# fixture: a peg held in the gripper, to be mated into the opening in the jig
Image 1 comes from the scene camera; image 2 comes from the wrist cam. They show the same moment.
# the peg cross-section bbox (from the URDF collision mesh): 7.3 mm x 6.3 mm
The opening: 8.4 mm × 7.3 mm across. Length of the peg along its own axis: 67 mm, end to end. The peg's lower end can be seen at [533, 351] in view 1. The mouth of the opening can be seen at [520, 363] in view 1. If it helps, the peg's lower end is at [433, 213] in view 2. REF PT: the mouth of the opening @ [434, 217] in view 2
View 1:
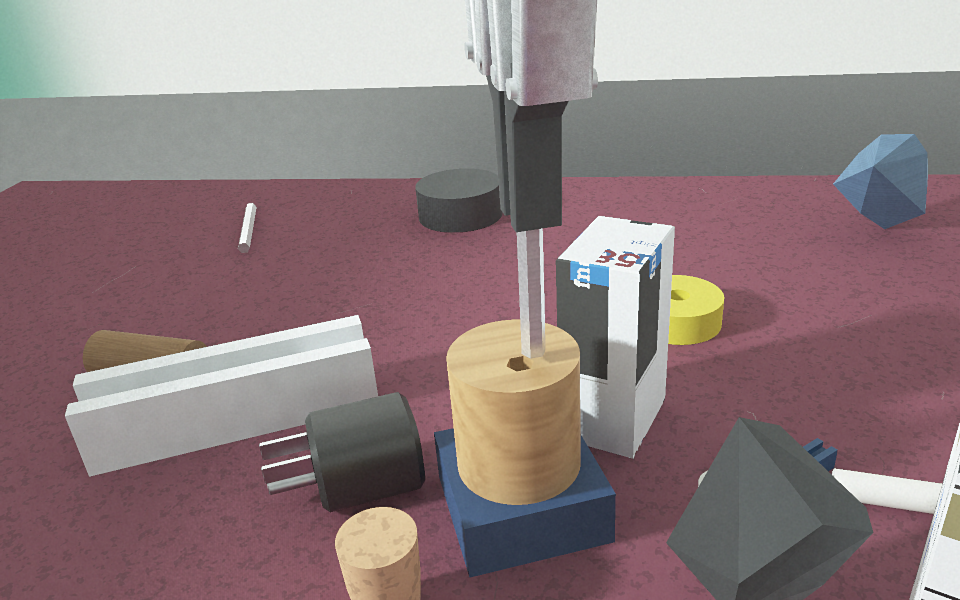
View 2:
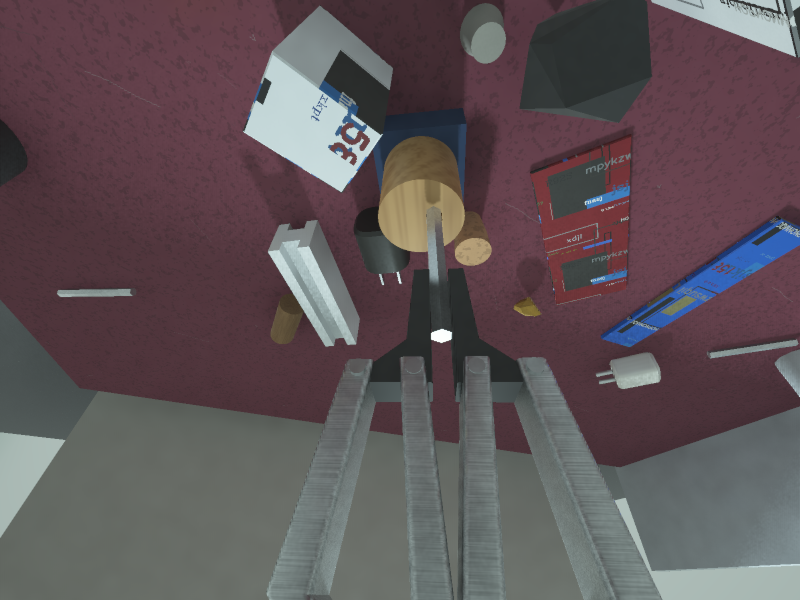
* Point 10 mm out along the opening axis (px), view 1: [518, 334]
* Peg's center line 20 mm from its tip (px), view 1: [531, 292]
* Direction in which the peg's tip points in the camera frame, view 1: [0.06, 0.87, 0.48]
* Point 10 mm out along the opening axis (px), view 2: [435, 230]
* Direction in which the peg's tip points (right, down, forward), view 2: [0.03, -0.75, 0.66]
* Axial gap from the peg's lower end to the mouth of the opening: 2.9 mm
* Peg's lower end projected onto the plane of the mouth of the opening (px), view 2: [433, 209]
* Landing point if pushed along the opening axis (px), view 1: [534, 360]
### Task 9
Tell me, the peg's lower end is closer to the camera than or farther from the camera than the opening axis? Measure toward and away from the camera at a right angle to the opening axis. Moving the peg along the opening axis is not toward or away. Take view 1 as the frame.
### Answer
Farther
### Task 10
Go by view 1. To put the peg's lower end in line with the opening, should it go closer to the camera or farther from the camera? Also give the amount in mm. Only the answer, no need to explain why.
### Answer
1.5 mm closer
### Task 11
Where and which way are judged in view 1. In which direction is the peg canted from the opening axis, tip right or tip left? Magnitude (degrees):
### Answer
0°
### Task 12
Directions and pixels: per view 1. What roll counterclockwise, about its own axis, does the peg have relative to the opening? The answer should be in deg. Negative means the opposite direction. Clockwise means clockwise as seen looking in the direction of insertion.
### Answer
-2
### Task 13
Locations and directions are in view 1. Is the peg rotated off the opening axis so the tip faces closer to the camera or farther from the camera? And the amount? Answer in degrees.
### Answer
0°
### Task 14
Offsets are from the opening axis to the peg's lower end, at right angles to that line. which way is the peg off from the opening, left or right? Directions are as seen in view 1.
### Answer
right
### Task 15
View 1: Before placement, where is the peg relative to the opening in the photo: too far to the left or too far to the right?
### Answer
It's too far to the right.
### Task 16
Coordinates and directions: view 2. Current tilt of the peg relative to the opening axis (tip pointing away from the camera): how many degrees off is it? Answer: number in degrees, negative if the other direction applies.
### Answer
0
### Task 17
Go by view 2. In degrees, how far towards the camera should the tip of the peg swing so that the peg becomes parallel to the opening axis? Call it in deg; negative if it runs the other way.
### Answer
0
